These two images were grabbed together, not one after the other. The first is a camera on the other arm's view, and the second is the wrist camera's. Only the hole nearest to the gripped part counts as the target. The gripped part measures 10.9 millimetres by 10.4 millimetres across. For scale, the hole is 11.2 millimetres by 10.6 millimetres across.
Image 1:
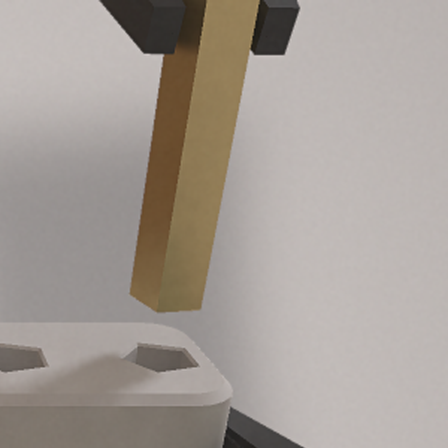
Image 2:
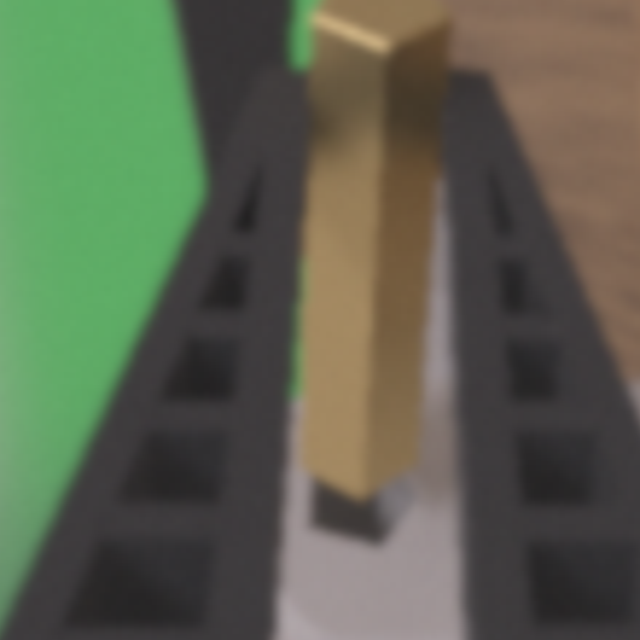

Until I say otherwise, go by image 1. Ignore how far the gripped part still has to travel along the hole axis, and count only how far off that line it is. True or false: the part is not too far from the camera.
False
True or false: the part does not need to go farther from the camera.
True
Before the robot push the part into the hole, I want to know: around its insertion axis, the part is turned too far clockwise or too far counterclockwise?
Too far clockwise
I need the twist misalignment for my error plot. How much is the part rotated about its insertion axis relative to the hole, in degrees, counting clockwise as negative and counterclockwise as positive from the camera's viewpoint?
-14°
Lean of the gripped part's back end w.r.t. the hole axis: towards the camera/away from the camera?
towards
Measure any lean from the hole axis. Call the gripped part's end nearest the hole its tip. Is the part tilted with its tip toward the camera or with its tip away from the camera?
It's tilted 7° with its tip away from the camera.
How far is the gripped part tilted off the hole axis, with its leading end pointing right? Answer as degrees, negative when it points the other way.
-1
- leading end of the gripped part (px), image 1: (167, 299)
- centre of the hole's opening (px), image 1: (159, 357)
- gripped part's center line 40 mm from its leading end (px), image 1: (213, 21)
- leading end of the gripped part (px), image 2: (358, 453)
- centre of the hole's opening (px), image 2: (361, 494)
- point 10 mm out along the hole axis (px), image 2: (363, 434)
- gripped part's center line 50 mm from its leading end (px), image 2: (379, 22)
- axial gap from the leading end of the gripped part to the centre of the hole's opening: 9.0 mm
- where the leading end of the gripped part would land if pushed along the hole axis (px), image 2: (357, 507)
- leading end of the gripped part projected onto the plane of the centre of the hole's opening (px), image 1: (159, 353)
